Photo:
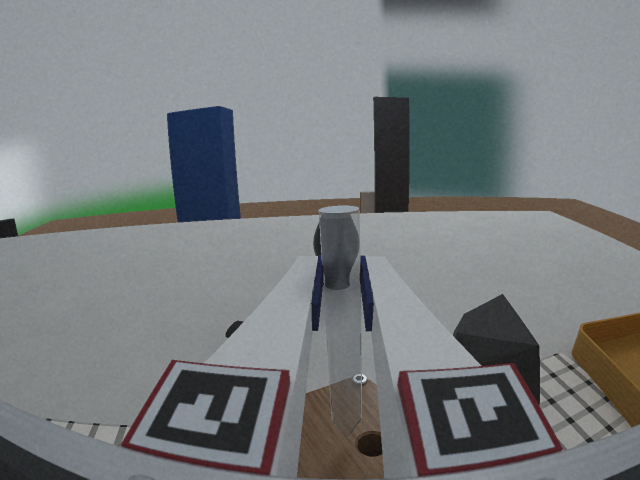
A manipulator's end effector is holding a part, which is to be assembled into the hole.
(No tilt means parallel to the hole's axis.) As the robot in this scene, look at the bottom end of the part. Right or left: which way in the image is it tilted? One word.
right

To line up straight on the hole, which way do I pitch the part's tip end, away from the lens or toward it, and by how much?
Away from the lens, 2°

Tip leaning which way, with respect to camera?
Toward the camera.

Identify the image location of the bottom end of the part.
(346, 434)

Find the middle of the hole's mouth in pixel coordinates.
(372, 443)

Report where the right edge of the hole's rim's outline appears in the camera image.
(387, 443)

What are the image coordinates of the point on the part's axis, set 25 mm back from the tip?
(345, 383)

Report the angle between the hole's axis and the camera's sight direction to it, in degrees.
38

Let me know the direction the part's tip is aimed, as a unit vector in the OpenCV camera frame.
[0.06, 0.96, 0.29]

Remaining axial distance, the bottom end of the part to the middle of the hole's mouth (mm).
6 mm

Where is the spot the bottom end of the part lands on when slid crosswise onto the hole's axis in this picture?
(373, 434)

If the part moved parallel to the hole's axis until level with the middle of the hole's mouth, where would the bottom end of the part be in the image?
(346, 443)
